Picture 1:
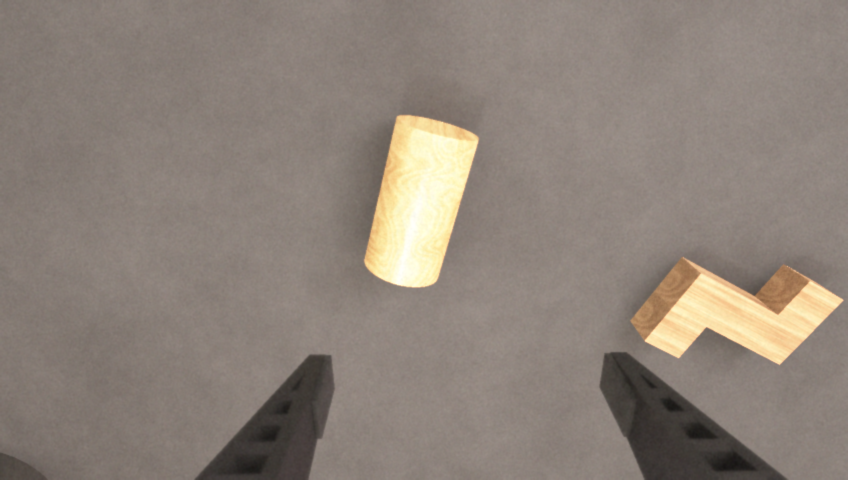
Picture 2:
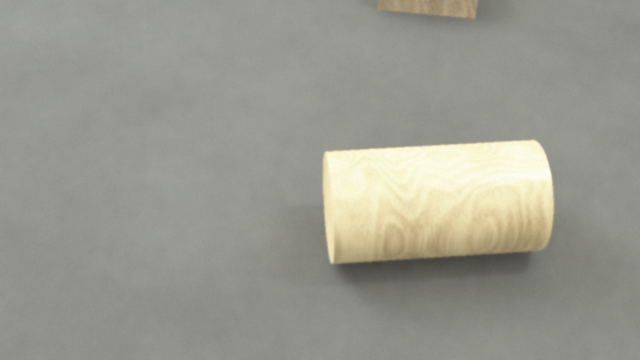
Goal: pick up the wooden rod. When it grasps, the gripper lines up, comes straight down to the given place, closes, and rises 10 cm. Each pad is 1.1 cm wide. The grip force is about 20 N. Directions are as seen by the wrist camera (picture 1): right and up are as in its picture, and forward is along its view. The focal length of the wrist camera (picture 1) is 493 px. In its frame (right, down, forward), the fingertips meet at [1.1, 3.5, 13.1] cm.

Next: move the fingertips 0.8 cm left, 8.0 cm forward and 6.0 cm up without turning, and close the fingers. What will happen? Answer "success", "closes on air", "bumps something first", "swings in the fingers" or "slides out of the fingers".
closes on air

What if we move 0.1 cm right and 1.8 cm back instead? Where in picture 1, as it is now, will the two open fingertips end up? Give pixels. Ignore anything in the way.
[323, 392] and [632, 389]
